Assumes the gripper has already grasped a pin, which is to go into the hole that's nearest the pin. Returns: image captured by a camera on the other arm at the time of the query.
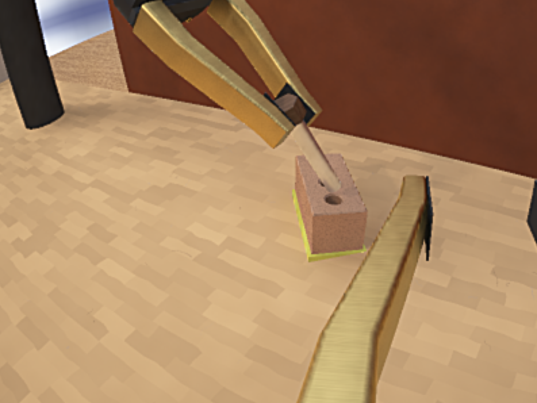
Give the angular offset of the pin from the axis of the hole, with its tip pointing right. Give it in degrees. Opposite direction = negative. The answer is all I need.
+26
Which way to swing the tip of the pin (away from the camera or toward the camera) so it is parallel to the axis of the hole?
toward
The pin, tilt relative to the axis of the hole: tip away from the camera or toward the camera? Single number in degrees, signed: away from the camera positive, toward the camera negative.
+16
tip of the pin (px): (334, 186)
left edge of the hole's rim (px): (325, 198)
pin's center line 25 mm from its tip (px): (320, 164)
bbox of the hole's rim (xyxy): [325, 194, 342, 203]
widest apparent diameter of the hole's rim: 17 px
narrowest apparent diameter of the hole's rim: 10 px
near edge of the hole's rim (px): (333, 203)
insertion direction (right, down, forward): [-0.07, 0.83, 0.55]
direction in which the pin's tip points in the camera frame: [0.37, 0.62, 0.69]
